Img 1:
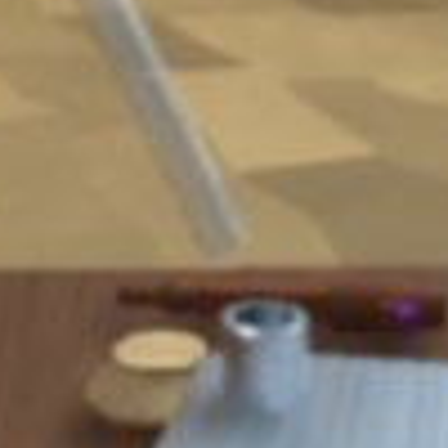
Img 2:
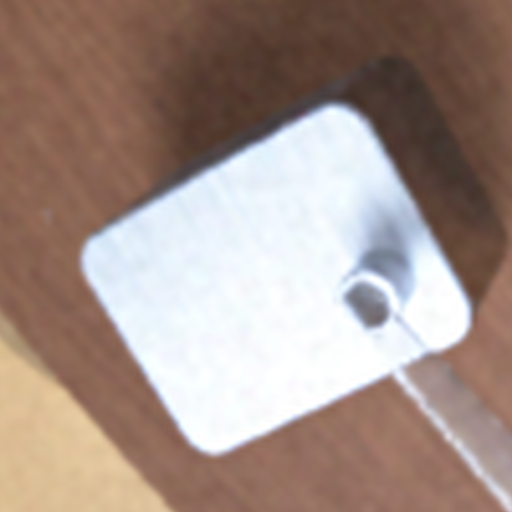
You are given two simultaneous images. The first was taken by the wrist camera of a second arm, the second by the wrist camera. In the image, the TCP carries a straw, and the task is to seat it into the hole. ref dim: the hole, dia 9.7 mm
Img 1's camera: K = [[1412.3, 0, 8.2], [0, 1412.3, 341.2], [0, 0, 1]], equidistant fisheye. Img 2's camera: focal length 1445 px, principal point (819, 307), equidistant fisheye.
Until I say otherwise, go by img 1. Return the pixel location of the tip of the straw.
(226, 250)

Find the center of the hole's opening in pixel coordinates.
(264, 316)

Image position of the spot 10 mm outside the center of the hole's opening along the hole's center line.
(264, 253)

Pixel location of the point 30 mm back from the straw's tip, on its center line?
(136, 67)

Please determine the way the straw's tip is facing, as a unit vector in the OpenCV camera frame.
[0.43, 0.90, -0.03]

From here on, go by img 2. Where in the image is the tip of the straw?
(354, 294)

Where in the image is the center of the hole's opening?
(366, 305)

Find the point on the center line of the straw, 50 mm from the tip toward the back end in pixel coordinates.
(450, 403)

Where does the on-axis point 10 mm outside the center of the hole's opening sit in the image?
(351, 326)

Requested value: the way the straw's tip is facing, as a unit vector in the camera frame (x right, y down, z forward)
[-0.55, -0.32, 0.77]

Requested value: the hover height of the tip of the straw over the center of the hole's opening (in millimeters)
12 mm

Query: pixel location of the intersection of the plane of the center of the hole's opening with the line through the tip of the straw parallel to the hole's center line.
(372, 269)

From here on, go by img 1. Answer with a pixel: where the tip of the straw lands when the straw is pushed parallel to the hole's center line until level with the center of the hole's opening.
(227, 327)

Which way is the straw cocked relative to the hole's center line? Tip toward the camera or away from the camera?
Toward

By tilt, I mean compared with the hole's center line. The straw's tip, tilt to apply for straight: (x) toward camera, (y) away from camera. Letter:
y

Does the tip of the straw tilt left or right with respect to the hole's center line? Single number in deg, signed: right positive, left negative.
26

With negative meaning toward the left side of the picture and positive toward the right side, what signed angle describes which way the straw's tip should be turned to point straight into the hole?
-26°

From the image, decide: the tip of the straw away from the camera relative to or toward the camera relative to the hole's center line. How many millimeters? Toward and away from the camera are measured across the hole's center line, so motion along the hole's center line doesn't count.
Toward, 5 mm

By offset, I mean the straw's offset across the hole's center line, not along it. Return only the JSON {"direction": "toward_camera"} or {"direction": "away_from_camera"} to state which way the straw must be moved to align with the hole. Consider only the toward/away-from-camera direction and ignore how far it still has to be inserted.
{"direction": "away_from_camera"}

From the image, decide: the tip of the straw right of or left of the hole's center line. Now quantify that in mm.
Left, 6 mm

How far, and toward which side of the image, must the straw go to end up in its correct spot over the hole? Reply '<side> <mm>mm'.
right 6mm
